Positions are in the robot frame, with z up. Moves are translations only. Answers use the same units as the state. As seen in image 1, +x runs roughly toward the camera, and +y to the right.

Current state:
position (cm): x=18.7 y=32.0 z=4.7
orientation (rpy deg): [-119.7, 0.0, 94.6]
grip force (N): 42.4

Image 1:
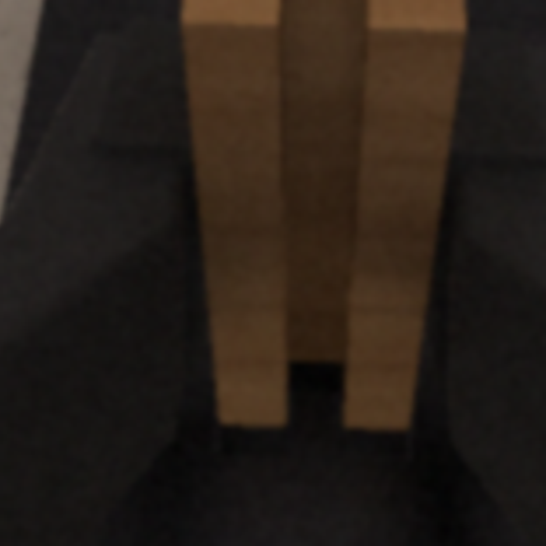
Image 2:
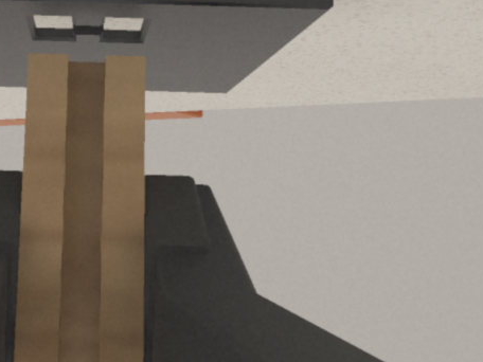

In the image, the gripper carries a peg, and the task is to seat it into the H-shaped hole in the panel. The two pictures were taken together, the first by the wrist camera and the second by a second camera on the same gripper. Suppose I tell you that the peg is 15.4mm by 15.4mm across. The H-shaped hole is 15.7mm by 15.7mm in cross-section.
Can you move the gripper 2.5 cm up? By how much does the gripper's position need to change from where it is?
x=0.0 y=0.0 z=2.5
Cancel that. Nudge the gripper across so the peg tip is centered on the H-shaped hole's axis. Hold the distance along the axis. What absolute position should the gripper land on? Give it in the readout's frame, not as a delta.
x=18.7 y=32.0 z=4.7
